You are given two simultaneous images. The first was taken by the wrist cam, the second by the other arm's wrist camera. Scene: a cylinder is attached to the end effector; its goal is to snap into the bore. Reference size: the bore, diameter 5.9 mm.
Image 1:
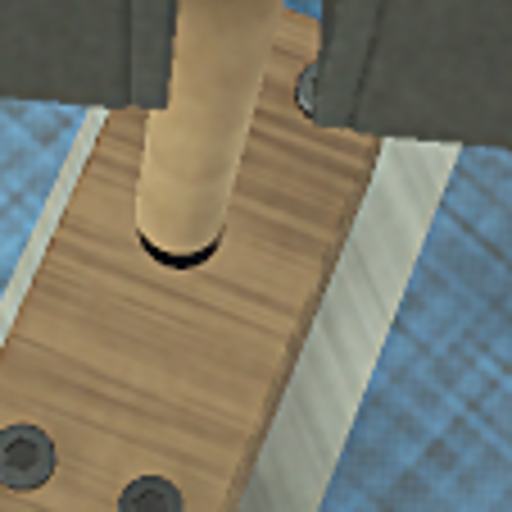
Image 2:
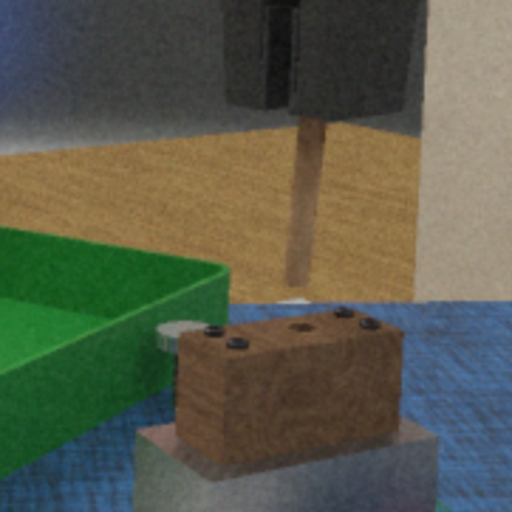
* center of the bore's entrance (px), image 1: (180, 228)
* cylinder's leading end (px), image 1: (179, 212)
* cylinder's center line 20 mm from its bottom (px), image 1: (213, 52)
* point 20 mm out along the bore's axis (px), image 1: (189, 94)
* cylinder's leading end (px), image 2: (294, 283)
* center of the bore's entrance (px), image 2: (302, 327)
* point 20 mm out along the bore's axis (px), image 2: (306, 233)
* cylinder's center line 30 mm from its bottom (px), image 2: (310, 140)
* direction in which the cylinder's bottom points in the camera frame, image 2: [-0.10, 0.99, 0.10]
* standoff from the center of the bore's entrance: 9.9 mm
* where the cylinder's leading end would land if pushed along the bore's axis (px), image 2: (292, 330)
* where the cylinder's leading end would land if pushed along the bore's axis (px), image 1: (176, 268)
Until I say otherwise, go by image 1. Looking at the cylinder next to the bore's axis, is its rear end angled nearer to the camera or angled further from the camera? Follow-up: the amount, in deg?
further, 1.4°
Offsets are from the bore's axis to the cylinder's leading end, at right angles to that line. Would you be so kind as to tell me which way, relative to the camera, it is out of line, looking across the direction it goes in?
Toward the camera
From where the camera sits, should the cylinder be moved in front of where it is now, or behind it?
behind
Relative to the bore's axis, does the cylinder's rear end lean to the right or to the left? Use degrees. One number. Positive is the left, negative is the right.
-3.7
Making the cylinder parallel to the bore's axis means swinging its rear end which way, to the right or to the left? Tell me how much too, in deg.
left, 3.7°
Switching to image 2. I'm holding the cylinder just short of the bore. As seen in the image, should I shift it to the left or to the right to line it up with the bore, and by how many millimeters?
To the right, 1.9 mm
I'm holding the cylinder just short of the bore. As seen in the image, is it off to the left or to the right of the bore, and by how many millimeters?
To the left, 1.9 mm
